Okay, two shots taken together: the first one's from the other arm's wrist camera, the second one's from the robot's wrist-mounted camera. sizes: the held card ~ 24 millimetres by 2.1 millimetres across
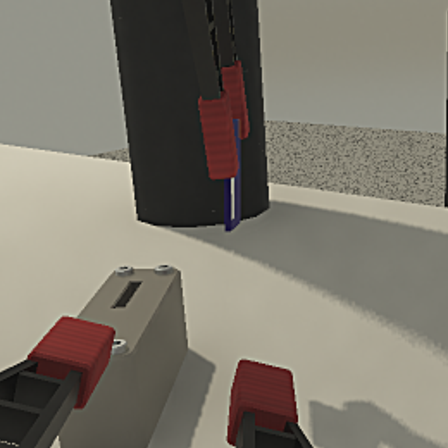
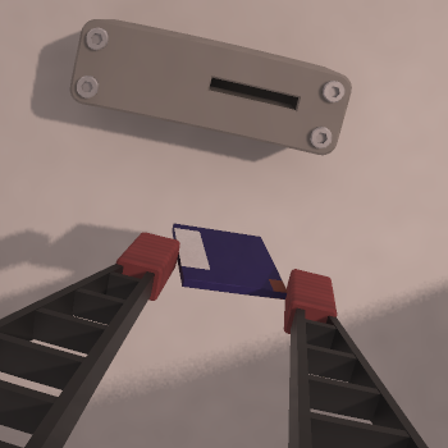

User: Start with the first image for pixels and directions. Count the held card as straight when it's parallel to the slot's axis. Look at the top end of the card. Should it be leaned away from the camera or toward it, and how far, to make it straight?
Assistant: Toward the camera, 7.4 degrees
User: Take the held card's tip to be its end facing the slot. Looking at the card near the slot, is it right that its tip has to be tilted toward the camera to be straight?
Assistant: No
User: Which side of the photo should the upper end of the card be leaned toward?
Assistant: The left.
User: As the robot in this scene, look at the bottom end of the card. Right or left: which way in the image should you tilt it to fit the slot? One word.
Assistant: right
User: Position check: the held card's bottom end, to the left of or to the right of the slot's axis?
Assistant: right
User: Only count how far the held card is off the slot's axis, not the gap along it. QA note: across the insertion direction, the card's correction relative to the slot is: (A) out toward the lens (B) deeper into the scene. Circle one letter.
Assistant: B
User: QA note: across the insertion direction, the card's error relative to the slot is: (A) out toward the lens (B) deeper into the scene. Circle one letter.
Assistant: A
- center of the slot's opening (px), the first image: [127, 293]
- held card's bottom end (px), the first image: [233, 226]
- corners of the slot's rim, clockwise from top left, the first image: [130, 281], [141, 281], [123, 307], [112, 307]
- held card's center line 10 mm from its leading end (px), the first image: [232, 193]
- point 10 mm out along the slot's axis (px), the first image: [123, 263]
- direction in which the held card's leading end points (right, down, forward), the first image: [0.00, 0.97, 0.24]
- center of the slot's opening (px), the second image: [254, 93]
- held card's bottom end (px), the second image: [216, 233]
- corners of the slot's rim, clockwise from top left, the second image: [211, 77], [298, 97], [295, 110], [208, 90]
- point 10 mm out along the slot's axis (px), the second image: [256, 97]
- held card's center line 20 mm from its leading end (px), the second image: [228, 266]
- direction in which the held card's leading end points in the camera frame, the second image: [-0.25, -0.41, 0.88]
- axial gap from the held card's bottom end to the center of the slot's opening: 21.3 mm
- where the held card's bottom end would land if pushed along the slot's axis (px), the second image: [216, 210]
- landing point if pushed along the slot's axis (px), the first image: [238, 292]
